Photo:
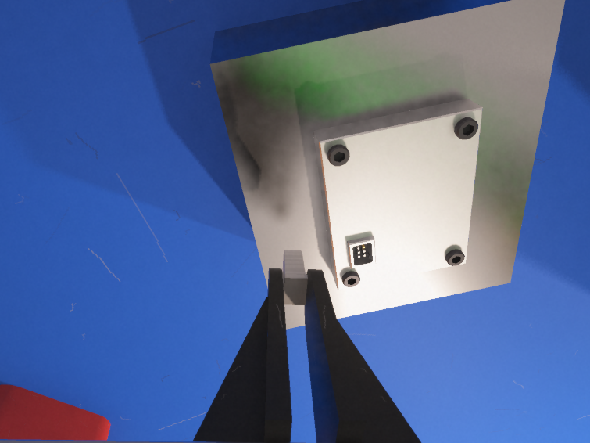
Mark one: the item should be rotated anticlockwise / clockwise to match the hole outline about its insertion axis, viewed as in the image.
anticlockwise
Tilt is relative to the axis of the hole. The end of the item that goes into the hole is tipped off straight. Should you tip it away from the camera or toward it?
toward
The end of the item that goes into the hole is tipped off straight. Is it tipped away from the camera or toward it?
away
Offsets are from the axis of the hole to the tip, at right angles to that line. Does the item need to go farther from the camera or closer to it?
Farther from the camera, by 11.9 mm.
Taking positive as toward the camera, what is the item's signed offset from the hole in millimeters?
+11.9 mm
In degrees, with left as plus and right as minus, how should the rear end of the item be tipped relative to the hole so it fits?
-3.2°
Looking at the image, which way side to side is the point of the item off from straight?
Right
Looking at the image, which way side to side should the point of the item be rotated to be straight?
Left
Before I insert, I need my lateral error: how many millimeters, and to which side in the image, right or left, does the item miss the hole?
24.5 mm, left
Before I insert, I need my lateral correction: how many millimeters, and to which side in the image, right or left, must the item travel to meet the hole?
24.5 mm, right
